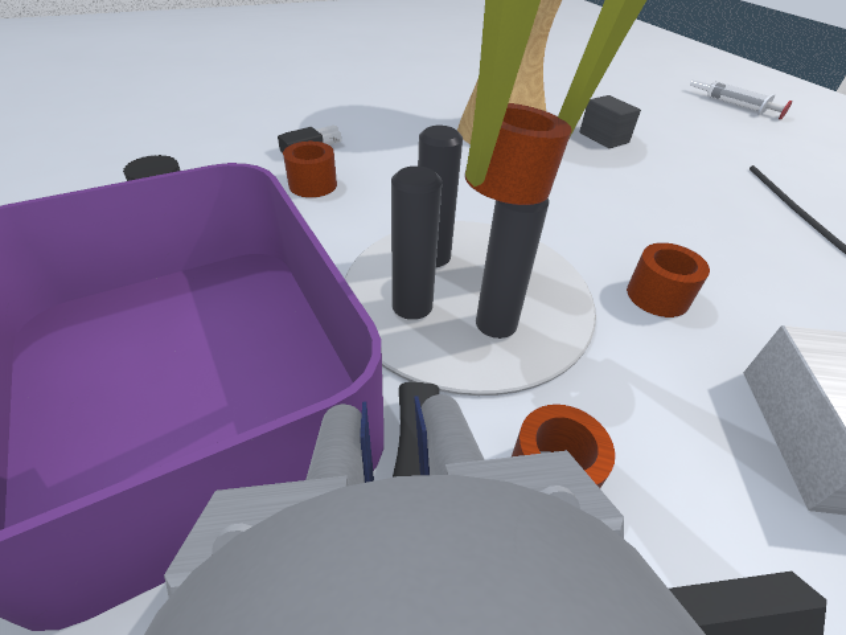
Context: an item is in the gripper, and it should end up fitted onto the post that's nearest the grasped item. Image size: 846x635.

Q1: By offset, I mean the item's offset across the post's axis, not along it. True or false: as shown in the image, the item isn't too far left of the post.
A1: False

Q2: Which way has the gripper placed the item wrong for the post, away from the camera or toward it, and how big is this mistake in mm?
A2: Toward the camera, 1.5 mm.

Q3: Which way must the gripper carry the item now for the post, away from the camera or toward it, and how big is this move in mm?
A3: Away from the camera, 1.5 mm.

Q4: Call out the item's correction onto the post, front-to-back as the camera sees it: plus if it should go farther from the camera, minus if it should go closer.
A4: +1.5 mm

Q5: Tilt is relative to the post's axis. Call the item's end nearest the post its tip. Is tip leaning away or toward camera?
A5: toward

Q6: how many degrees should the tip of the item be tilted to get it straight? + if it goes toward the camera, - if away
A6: -5°

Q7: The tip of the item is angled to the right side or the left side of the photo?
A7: It is angled to the left side.
